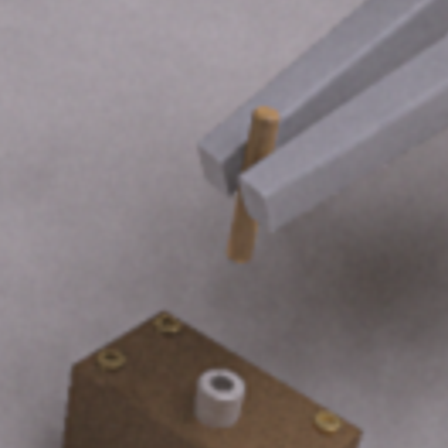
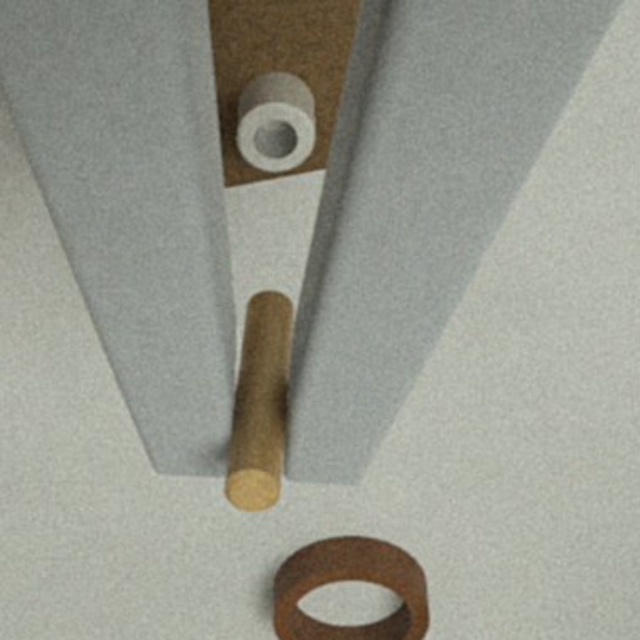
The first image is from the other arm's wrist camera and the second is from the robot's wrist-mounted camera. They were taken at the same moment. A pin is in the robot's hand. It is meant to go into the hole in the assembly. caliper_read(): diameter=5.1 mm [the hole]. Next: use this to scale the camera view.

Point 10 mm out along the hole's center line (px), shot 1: x=229, y=342
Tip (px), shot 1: x=238, y=257
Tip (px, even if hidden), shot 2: x=270, y=307
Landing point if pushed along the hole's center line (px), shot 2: x=273, y=152
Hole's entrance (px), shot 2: x=275, y=139
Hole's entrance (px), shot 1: x=221, y=383

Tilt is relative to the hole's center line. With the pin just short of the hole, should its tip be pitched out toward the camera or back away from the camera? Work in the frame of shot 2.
Out toward the camera

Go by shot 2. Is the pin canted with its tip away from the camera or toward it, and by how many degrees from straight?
Tip away from the camera, 3°

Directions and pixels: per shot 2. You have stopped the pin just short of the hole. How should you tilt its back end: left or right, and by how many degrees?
Right, 3°

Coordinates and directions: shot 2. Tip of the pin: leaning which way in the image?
Right
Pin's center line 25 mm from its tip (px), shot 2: x=254, y=467
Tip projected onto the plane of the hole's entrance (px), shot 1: x=214, y=385
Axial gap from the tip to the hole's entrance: 29.5 mm
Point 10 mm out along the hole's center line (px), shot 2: x=274, y=187

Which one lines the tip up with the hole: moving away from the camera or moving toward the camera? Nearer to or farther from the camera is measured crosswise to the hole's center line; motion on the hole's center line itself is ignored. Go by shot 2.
Toward

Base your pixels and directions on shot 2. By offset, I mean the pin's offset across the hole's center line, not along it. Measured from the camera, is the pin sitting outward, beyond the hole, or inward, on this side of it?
Outward

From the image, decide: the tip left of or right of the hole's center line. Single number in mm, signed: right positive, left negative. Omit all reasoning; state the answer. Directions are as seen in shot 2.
-0.2
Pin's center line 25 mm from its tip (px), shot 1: x=263, y=131

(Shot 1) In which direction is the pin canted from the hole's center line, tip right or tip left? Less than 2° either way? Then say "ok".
ok
